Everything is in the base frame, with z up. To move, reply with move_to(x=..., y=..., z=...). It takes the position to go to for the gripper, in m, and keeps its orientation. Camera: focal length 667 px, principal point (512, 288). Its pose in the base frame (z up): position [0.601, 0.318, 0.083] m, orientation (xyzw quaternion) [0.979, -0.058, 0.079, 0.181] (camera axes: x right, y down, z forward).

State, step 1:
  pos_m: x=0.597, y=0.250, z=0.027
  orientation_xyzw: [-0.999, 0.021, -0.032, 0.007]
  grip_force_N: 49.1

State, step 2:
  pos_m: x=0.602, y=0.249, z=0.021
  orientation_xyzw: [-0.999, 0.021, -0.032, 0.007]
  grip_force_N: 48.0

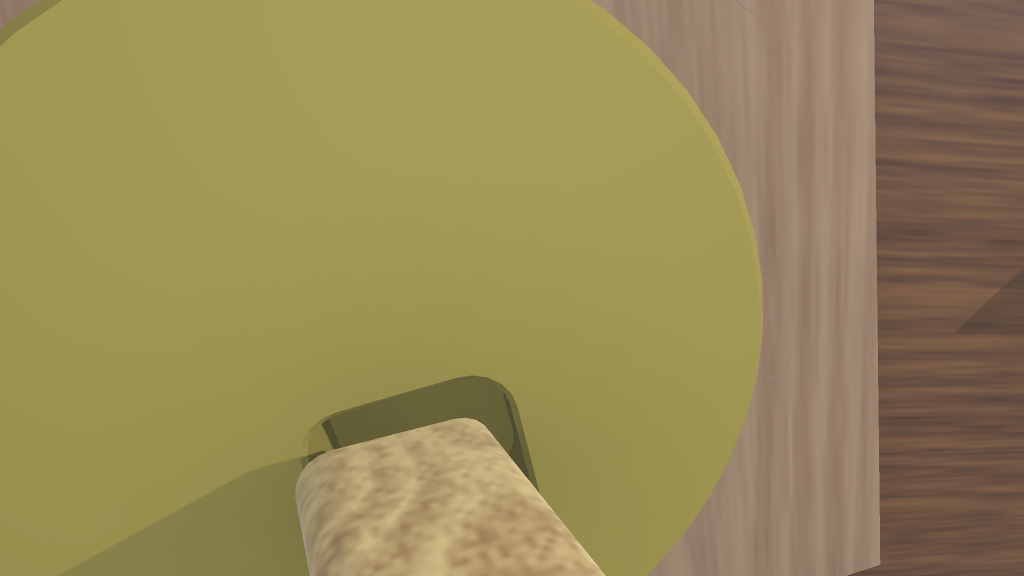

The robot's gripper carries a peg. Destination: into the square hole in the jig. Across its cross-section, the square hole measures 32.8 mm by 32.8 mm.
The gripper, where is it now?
x=0.602, y=0.249, z=0.021

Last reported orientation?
[-0.999, 0.021, -0.032, 0.007]

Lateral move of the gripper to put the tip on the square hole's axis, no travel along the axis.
move_to(x=0.606, y=0.252, z=0.021)

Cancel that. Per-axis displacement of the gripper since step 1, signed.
x=0.005, y=-0.001, z=-0.006
